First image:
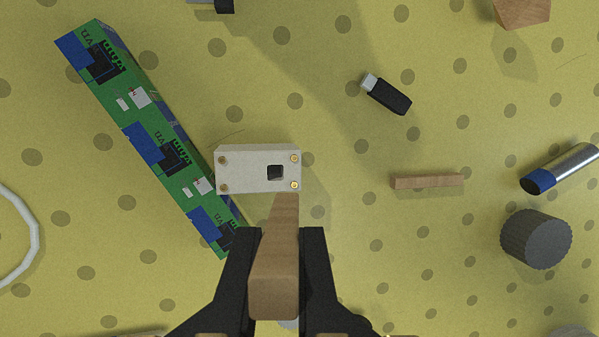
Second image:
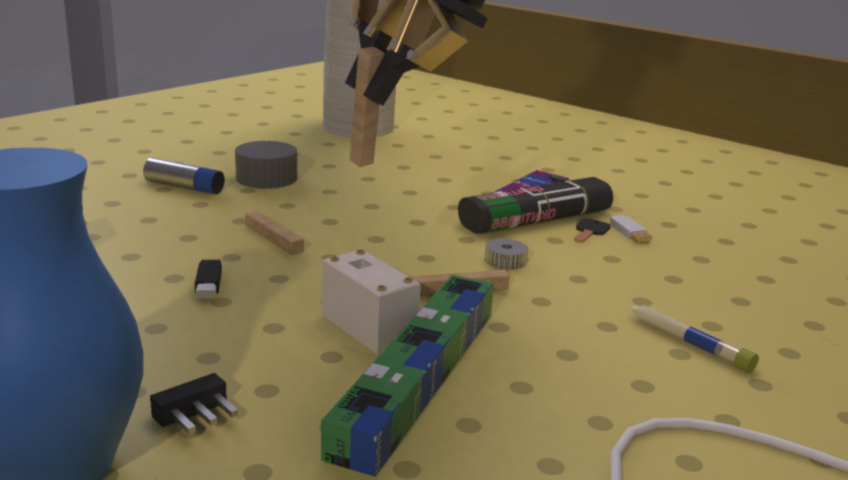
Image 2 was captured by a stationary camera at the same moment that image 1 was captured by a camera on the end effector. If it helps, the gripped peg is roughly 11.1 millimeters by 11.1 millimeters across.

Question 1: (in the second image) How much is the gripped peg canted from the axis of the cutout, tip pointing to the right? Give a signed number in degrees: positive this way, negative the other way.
-3
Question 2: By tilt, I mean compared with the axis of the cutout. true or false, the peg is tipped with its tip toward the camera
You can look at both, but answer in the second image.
false
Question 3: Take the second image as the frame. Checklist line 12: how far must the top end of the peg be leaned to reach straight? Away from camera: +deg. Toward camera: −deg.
9°
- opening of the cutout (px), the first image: (275, 172)
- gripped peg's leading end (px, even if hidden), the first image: (287, 203)
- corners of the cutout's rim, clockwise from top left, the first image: (266, 165), (283, 164), (283, 180), (267, 181)
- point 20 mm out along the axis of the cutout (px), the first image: (277, 180)
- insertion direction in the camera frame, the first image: [-0.16, -0.22, 0.96]
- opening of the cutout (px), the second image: (360, 263)
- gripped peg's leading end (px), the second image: (361, 162)
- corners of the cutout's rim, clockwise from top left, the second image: (347, 262), (362, 258), (373, 265), (358, 269)
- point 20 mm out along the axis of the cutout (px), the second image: (361, 234)
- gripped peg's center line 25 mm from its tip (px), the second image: (365, 123)
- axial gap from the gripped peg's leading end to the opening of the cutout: 66.3 mm
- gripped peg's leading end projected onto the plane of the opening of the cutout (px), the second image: (359, 263)
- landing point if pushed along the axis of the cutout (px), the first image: (276, 171)
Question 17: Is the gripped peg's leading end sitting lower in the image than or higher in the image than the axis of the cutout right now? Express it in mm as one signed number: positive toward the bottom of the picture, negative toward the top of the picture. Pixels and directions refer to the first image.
-0.8
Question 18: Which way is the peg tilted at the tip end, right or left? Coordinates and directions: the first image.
Right
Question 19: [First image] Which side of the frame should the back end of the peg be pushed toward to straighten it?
Right
